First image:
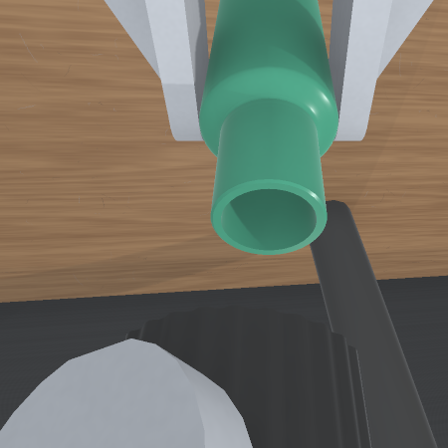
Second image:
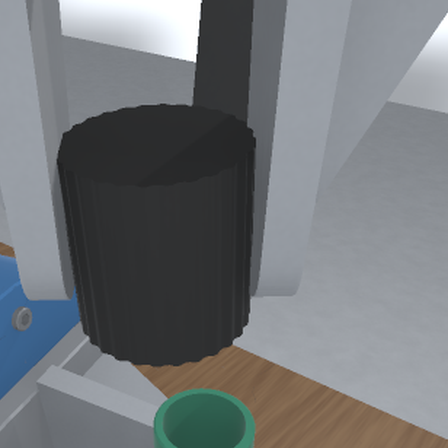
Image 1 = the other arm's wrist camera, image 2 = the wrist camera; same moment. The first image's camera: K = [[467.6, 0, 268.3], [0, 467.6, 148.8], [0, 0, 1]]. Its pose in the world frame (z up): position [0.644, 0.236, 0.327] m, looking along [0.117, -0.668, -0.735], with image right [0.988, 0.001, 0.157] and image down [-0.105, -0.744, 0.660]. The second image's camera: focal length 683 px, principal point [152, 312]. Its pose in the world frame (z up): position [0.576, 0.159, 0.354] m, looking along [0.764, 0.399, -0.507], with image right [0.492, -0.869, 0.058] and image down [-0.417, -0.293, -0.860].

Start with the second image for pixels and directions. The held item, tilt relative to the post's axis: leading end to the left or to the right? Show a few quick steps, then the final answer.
Leading end at [164, 310]
20 mm back along its center line: [156, 167]
If it were straight, that would be at [163, 168]
The difference has a component of 7.2 px to the left
At about 8.99 px/mm, that's 7.2 / 8.99 = 0.8 mm
Its back end leans asin(0.8 / 20) = 2° that way, so its leading end points to the right
Answer: right
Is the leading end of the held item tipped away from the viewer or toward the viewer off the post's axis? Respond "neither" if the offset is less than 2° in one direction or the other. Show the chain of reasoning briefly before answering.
If it were straight, the held item would be seen about 52° from end-on
It's seen about 53° from end-on
Its back end leans 53 - 52 = 1° away from the viewer, so its leading end points toward the viewer
Answer: neither
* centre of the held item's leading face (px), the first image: [237, 374]
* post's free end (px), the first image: [268, 221]
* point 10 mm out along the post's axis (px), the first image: [268, 290]
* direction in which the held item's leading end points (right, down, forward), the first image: [0.00, -0.64, 0.77]
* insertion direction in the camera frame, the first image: [0.00, -0.67, 0.74]
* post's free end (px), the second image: [204, 423]
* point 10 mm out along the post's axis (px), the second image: [206, 373]
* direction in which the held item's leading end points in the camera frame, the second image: [0.06, 0.80, 0.60]
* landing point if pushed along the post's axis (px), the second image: [166, 423]
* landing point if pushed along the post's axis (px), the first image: [246, 196]
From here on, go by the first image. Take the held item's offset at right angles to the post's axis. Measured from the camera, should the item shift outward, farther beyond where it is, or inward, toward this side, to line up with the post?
Outward
